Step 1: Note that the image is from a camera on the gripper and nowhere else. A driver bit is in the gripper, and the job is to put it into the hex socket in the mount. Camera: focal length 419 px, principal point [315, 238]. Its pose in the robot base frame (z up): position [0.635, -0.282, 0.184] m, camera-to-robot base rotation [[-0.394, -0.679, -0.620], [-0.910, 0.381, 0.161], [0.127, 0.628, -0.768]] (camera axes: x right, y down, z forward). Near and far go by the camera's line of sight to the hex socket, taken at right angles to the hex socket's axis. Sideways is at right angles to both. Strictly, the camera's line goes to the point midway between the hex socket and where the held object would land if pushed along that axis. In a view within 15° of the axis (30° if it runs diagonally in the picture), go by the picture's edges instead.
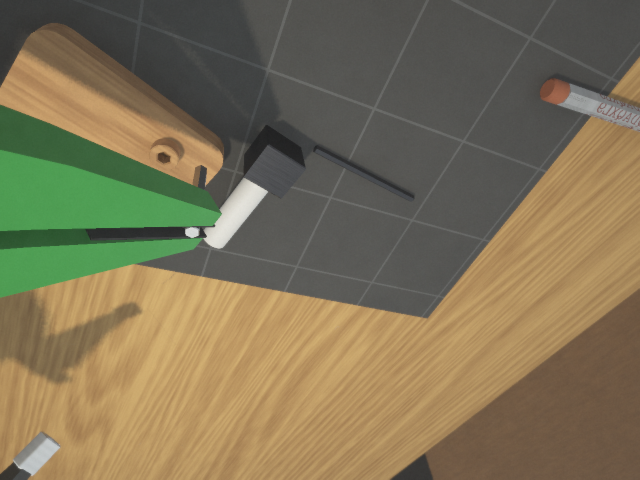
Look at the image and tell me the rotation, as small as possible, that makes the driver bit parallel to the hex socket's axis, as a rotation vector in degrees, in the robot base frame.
[-1, 0, 0]
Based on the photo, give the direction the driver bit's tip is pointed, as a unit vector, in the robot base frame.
[-0.01, 0.01, -1.00]
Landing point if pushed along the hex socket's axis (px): [203, 156]
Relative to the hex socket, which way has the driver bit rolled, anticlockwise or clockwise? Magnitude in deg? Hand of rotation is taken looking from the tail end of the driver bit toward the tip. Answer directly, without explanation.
5 deg anticlockwise
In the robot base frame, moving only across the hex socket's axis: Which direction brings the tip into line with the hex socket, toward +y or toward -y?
+y
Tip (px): [201, 170]
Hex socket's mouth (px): [163, 158]
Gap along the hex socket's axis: 12 mm
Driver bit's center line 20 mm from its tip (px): [197, 196]
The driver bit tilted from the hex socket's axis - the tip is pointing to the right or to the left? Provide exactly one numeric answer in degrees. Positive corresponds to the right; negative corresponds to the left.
0
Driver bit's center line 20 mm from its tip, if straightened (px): [196, 197]
